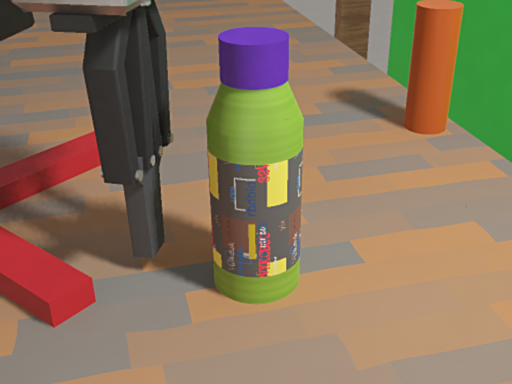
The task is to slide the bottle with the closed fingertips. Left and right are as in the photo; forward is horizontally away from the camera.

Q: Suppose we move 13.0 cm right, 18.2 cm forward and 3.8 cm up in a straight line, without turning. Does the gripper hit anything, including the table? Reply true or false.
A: false
